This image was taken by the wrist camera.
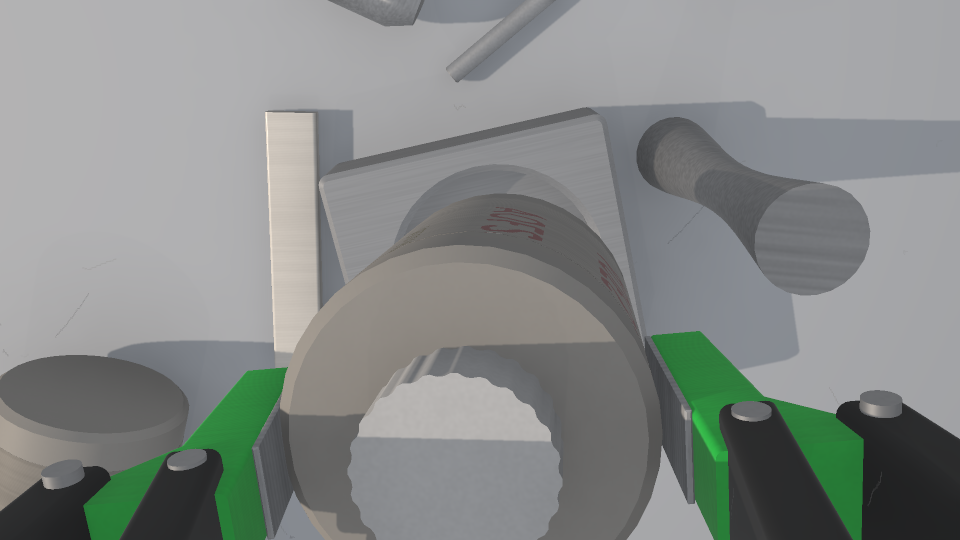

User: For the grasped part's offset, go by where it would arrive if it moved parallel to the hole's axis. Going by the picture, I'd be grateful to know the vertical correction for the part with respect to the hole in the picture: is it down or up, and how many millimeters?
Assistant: Down, 6 mm
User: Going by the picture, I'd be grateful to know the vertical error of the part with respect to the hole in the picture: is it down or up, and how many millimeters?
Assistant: Up, 6 mm
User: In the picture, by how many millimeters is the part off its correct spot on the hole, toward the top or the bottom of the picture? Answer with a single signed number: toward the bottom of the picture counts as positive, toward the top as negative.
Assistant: -6 mm
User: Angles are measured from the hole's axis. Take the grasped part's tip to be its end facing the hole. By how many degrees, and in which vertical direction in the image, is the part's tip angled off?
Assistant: 4° down
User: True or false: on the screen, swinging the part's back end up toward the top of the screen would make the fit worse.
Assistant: True
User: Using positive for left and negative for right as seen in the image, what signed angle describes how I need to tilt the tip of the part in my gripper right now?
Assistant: 6°
